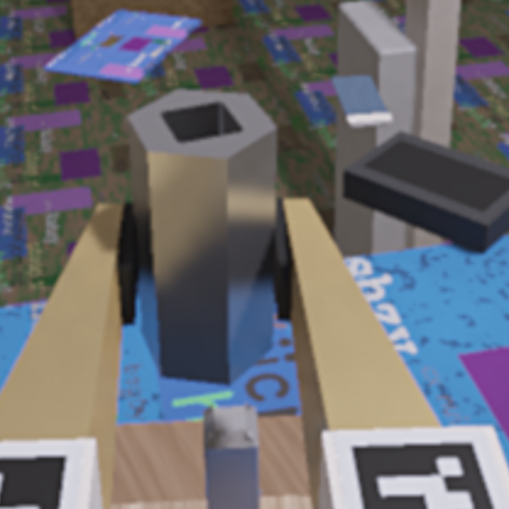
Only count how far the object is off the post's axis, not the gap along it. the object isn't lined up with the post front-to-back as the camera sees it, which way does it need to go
back, away from the camera
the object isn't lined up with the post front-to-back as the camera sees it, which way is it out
forward, toward the camera
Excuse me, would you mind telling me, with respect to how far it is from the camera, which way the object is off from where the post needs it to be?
Too near the camera
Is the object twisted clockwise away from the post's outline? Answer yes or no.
No
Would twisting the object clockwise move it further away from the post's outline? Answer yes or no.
No
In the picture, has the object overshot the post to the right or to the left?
It has overshot to the left.
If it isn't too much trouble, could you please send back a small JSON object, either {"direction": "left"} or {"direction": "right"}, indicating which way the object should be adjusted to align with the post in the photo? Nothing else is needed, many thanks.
{"direction": "right"}
